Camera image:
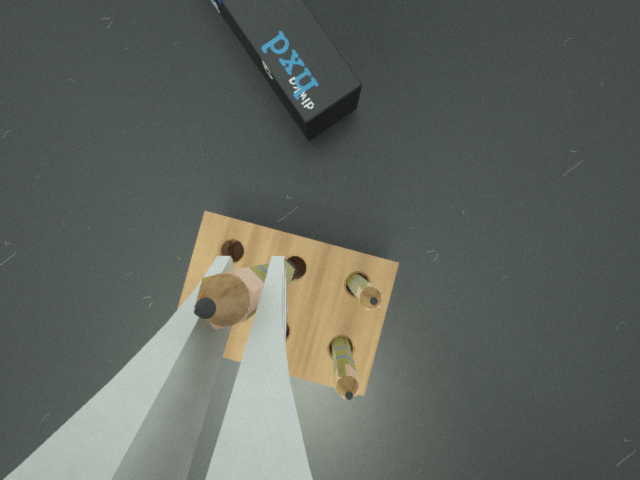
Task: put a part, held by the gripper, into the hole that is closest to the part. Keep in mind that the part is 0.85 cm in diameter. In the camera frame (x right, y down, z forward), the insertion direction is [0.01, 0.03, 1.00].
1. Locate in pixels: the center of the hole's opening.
(294, 267)
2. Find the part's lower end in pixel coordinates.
(284, 271)
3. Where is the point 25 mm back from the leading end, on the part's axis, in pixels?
(275, 275)
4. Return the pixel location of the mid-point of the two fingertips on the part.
(254, 280)
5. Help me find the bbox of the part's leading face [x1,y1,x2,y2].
[275, 262, 294, 280]
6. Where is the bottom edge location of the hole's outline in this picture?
(294, 279)
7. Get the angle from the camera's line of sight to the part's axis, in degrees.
6.8
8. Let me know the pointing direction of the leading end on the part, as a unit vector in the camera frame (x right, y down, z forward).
[0.01, 0.03, 1.00]
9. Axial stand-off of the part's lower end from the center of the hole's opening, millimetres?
Can't tell exactly from nearly end-on: probably 28 to 47 mm. A side view would settle it.
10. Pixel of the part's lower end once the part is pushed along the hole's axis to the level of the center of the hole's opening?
(294, 266)
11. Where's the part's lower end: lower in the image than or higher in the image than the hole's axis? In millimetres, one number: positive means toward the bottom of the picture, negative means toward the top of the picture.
-0.7
